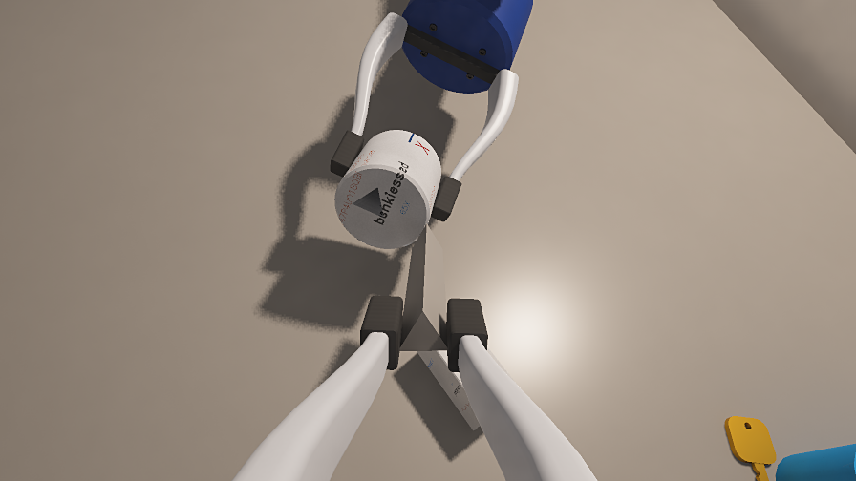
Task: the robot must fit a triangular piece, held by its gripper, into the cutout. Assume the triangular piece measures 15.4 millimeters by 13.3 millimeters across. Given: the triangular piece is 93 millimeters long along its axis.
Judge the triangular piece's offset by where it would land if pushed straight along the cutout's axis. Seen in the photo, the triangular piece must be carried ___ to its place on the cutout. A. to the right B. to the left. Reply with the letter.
B
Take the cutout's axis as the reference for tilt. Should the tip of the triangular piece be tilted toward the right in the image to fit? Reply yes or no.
yes
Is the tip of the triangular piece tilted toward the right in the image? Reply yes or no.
no
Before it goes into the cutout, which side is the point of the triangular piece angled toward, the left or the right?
It's angled toward the left.
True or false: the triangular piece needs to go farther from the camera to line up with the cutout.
False
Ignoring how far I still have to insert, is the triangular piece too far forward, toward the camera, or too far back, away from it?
It's too far back.
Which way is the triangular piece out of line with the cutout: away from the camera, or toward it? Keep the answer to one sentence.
It is out of line away from the camera.
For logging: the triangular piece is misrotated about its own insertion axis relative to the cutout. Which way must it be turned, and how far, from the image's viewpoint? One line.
clockwise 25 degrees
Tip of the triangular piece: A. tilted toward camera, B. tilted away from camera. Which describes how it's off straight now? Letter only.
B
